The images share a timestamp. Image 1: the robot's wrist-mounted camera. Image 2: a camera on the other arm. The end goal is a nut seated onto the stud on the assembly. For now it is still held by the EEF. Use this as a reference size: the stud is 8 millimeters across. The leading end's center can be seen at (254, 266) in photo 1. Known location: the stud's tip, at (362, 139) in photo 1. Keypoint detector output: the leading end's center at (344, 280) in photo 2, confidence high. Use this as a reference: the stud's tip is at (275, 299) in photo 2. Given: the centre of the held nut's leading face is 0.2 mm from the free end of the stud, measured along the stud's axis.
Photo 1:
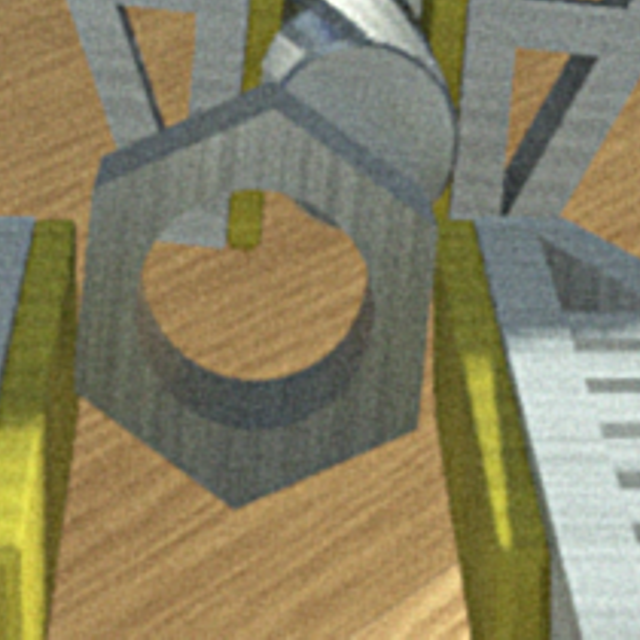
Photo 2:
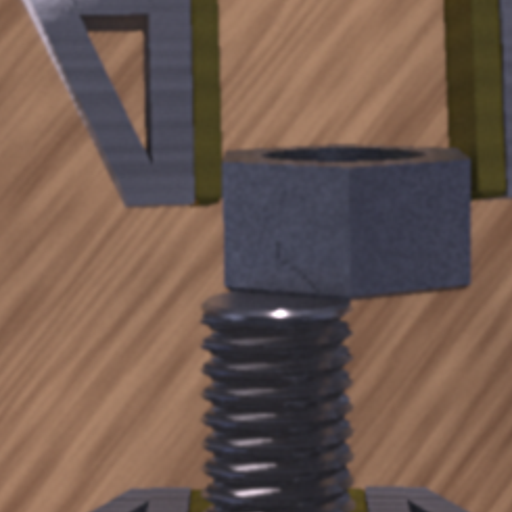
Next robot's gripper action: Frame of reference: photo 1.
Move the nut 4.2 mm right and 5.0 mm up in the image. Then push it straight on.

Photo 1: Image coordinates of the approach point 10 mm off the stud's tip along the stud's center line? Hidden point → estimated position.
(373, 191)

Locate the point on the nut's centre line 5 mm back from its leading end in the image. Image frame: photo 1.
(254, 297)

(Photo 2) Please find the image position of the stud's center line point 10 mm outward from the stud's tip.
(273, 105)

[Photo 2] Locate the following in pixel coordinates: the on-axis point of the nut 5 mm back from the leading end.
(343, 187)

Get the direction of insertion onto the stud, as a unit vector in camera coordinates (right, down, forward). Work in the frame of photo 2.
[0.01, 1.00, 0.04]

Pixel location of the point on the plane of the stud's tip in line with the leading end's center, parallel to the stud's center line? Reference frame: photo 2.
(344, 283)

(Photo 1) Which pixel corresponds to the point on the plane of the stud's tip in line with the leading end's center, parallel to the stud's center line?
(254, 265)

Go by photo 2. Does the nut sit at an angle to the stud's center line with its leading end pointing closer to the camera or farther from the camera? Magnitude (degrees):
0 degrees

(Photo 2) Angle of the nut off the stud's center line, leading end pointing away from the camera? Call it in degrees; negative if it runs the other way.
0
